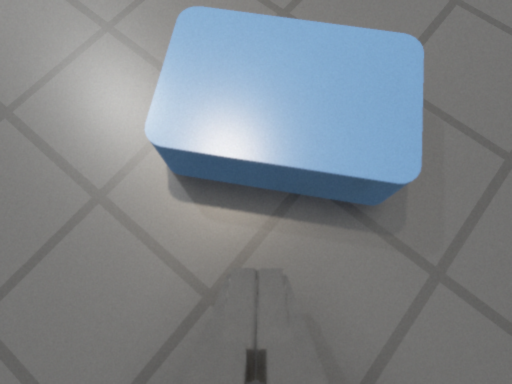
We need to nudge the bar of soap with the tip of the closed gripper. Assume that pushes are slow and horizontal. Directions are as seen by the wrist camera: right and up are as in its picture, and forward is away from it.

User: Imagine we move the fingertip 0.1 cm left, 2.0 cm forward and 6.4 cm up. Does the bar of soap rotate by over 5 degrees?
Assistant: Yes.
